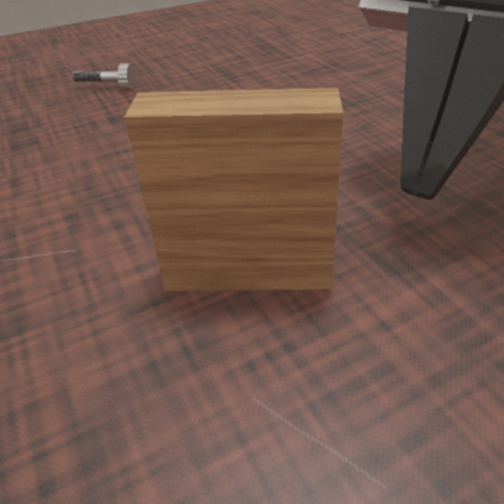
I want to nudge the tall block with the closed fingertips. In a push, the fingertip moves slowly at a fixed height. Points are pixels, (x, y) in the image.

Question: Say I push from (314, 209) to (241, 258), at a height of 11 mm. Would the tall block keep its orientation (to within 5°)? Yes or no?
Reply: No
